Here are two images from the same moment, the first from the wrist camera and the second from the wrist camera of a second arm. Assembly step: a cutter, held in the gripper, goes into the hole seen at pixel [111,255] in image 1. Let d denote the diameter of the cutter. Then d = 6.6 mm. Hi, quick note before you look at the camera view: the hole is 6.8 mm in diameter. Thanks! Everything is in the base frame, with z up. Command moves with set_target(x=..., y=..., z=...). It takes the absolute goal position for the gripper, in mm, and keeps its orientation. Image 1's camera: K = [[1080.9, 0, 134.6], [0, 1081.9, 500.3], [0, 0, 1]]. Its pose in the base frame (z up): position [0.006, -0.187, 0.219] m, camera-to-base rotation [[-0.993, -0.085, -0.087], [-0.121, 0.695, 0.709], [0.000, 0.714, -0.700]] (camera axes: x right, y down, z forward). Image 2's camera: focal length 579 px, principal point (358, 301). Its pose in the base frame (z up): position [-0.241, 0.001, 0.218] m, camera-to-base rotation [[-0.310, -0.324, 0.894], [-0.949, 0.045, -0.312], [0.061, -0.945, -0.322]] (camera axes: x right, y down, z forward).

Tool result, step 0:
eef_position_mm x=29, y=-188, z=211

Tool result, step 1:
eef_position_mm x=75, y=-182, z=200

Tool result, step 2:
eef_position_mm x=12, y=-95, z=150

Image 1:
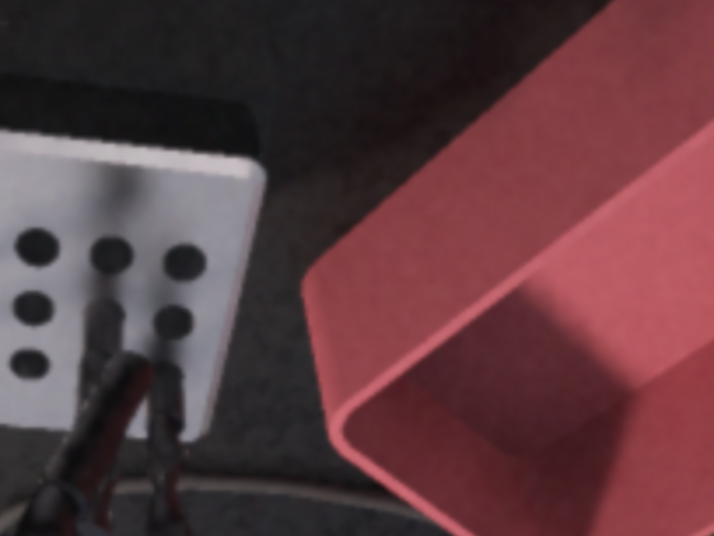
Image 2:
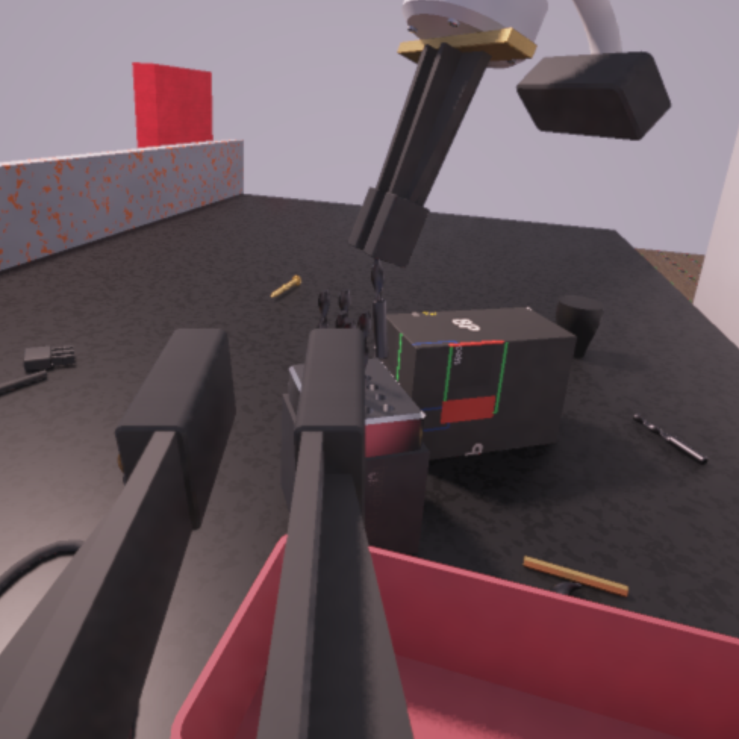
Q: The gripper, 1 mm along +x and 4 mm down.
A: set_target(x=13, y=-95, z=146)
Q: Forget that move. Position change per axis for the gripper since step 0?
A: x=-17, y=93, z=-61
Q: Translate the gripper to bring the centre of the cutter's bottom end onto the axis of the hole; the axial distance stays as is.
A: set_target(x=16, y=-97, z=150)
